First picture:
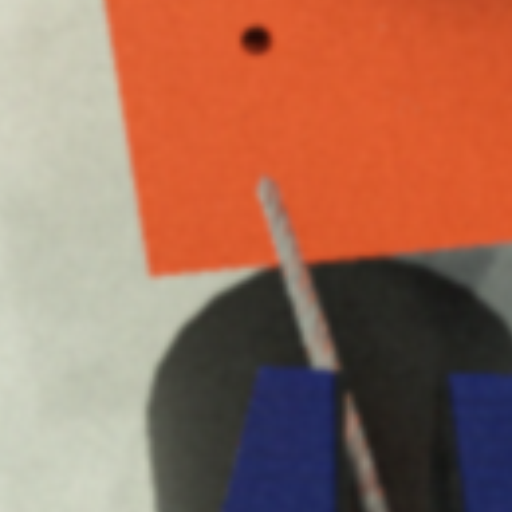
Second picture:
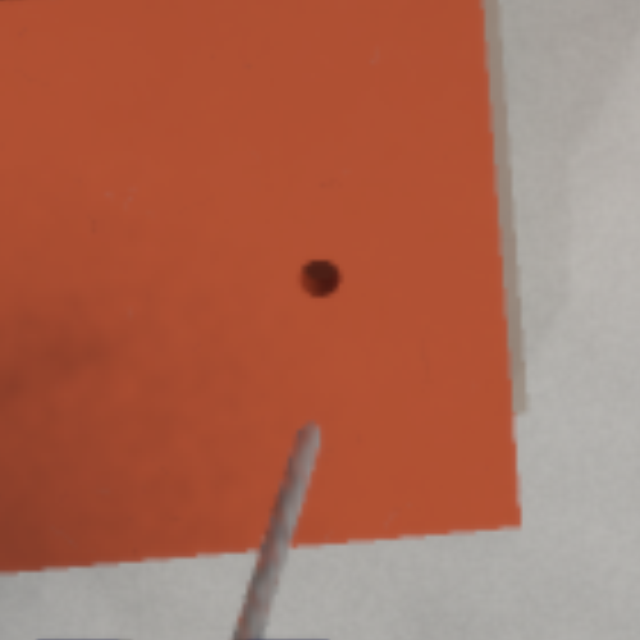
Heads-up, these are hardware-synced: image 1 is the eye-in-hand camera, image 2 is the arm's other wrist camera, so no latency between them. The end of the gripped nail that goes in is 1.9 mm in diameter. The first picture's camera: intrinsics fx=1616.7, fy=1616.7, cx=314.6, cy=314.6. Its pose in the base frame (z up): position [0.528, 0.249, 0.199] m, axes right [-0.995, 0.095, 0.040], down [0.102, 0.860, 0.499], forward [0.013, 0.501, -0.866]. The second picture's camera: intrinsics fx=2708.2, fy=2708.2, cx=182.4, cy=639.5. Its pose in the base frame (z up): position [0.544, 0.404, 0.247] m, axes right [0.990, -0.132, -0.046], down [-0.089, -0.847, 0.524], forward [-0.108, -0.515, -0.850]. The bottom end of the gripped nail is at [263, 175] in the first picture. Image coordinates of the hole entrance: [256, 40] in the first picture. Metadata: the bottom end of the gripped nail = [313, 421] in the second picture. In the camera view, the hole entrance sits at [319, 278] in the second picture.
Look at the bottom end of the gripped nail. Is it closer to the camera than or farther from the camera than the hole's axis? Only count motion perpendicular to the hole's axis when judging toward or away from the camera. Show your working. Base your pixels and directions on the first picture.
The first picture: tip at [263, 175], hole at [256, 40]
The second picture: tip at [313, 421], hole at [319, 278]
Let g be the gap along the axis, d the offset away from the first picture's camera, and s the offset to the right in the first picture
s ≈ 0.3 mm
In the first picture it looks 12.1 mm out along the axis: 0.35 g + 0.94 d = 12.1
In the second picture it looks 10.7 mm out along the axis: 0.41 g - 0.91 d + 0.02 s = 10.7
Solving: g = 29.9 mm, d = 1.7 mm
=> farther
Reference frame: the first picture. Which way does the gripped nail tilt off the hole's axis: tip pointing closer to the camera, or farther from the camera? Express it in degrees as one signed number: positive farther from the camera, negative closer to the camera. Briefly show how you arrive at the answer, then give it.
If it were straight, the gripped nail would be seen about 25° from end-on
It's seen about 27° from end-on
Its rear end leans 27 - 25 = 2° farther from the camera, so its tip points closer to the camera
=> -2
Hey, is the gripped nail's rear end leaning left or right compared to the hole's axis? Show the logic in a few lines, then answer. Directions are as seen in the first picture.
Tip at [263, 175]
30 mm back along its center line: [319, 348]
If it were straight, that would be at [269, 344]
The difference has a component of 50.8 px right
At about 13.25 px/mm, that's 50.8 / 13.25 = 3.8 mm
Its rear end leans asin(3.8 / 30) = 7° that way, so its tip points left
=> right
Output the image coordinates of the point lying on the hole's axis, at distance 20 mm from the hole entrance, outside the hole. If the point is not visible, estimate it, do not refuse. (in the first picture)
[258, 114]
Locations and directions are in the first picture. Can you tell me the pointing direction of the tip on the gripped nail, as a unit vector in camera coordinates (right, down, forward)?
[-0.17, -0.51, 0.84]
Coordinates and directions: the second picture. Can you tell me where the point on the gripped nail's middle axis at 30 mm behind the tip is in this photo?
[253, 618]
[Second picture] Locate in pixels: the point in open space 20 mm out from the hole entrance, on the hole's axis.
[319, 382]
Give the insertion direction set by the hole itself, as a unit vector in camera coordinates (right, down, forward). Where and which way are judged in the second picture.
[0.05, -0.52, 0.85]
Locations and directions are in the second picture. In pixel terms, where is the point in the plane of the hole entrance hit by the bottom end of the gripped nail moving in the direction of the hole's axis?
[315, 259]
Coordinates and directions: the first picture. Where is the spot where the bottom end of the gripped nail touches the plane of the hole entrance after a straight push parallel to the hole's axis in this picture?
[260, 56]
